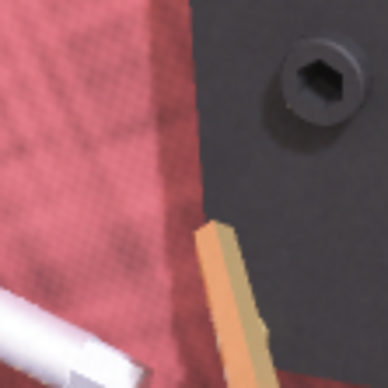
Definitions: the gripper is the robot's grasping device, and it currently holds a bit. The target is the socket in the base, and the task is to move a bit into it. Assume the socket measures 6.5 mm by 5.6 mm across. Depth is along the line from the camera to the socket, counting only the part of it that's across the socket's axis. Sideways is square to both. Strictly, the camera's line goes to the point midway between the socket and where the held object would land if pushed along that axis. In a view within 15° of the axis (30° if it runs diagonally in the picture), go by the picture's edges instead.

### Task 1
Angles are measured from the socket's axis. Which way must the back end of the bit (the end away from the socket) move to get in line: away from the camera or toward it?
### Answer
Away from the camera
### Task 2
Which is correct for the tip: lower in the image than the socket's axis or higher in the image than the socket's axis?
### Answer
Lower
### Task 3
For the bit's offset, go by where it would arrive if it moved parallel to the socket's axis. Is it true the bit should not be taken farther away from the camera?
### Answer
Yes
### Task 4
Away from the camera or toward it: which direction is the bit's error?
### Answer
Away from the camera.
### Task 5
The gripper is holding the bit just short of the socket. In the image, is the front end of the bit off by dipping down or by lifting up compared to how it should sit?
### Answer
up
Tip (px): (214, 239)
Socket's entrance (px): (319, 84)
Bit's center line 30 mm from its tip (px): (248, 370)
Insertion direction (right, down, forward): [0.42, -0.53, 0.74]
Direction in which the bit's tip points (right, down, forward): [-0.12, -0.59, 0.80]
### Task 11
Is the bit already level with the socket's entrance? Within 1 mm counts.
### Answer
No
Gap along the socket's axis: 10.2 mm
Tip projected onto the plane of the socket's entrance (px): (246, 205)
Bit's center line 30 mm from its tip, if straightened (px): (100, 356)
